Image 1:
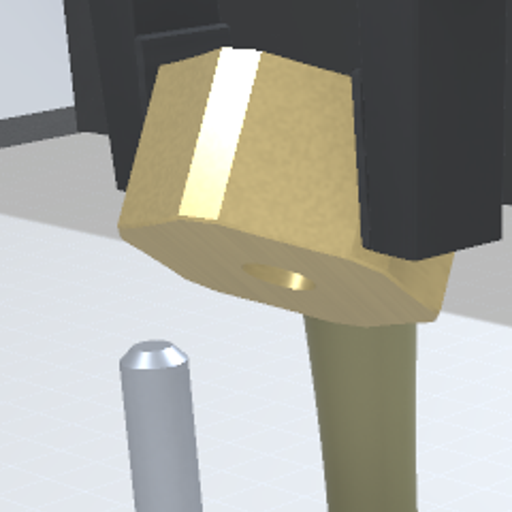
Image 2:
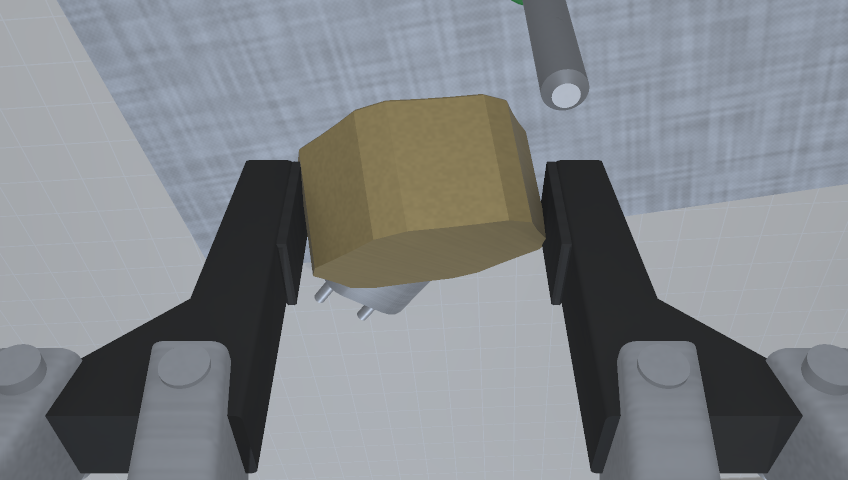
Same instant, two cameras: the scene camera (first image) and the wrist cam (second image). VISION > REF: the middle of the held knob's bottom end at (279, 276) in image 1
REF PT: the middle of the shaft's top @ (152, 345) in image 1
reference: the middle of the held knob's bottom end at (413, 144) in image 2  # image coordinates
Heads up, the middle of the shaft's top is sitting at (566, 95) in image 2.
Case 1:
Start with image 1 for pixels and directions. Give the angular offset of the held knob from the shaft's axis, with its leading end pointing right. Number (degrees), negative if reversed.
-19
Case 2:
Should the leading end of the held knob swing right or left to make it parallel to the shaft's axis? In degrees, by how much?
right, 19 deg
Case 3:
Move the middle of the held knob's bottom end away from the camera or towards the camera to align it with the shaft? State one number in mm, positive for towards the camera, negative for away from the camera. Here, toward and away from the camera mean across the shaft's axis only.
-17
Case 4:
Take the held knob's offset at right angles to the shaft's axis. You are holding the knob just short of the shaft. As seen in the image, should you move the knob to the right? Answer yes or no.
No
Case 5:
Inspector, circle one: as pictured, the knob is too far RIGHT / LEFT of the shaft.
Right
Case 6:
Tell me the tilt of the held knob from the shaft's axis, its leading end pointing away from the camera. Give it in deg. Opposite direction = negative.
-27
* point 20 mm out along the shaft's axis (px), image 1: (131, 141)
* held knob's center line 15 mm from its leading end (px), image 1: (319, 119)
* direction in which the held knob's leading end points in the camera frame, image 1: [-0.23, 0.97, -0.11]
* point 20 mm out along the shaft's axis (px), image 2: (588, 190)
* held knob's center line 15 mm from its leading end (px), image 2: (432, 256)
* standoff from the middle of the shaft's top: 10 mm
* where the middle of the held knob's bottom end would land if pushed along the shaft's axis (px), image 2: (413, 98)
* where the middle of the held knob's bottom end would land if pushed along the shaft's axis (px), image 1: (287, 387)
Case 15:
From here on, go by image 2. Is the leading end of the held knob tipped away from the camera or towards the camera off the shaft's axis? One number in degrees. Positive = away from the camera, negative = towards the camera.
-32
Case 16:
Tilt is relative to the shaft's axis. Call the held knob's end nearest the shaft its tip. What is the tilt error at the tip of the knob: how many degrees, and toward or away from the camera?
32° toward the camera
